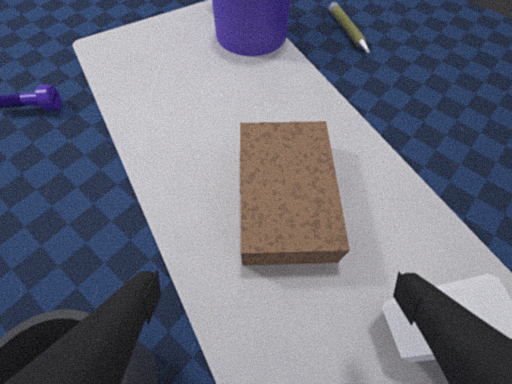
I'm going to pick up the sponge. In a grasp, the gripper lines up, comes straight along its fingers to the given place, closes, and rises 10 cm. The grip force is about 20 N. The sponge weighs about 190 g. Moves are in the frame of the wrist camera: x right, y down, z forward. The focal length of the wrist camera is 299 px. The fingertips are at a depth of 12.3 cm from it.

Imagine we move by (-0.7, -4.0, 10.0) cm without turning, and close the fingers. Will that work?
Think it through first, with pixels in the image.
Open fingertips: (193, 188) and (323, 189)
Their height above the table: 2.4 cm
Way in: a finger hits the sponge at (327, 206).
Answer: No.

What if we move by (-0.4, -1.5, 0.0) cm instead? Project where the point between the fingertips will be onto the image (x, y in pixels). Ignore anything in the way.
(267, 246)

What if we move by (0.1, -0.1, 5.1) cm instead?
(273, 254)

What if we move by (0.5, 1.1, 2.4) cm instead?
(283, 291)
